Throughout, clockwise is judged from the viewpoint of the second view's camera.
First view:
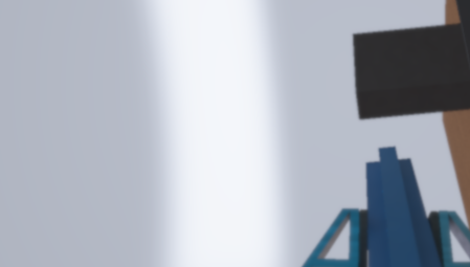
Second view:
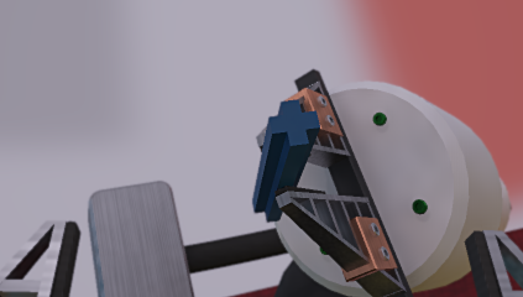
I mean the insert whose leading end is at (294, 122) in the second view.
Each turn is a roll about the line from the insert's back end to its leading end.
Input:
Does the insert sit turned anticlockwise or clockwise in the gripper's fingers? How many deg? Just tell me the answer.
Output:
Clockwise, 7°
